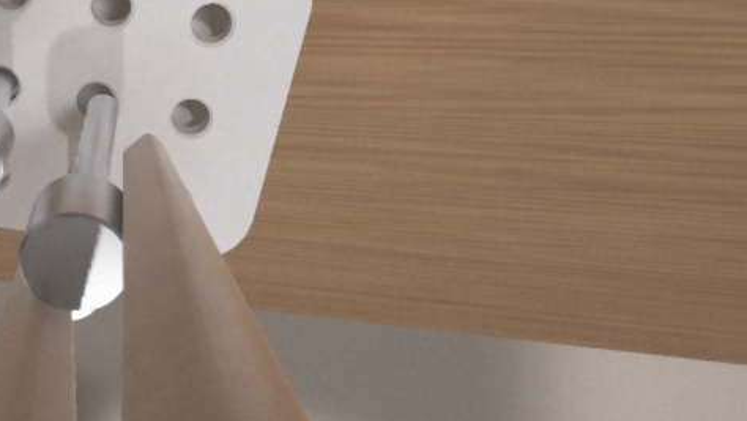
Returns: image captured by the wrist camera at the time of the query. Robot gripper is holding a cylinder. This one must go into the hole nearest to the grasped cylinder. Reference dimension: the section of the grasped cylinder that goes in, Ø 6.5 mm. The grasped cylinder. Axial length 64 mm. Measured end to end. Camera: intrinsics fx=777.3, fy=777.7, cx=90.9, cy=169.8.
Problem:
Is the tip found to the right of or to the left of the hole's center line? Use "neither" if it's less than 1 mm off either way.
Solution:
Right
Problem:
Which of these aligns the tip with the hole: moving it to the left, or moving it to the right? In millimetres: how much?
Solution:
Left, 1.8 mm
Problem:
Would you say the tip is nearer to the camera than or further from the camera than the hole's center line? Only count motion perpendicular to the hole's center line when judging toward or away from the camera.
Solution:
Nearer
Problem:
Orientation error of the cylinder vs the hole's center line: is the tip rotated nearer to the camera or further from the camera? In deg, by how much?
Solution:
Further, 1°
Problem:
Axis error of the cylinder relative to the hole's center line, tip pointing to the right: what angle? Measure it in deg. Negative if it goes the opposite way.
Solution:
1
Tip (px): [102, 108]
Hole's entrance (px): [95, 102]
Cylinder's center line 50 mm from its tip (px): [83, 218]
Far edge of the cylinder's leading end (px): [100, 122]
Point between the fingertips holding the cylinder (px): [95, 186]
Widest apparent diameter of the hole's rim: 39 px
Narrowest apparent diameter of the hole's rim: 36 px
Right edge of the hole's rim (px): [114, 105]
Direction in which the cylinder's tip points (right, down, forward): [0.07, -0.40, 0.91]
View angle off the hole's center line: 21°
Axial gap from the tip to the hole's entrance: 8.3 mm
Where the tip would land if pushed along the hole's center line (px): [104, 95]
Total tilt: 1°
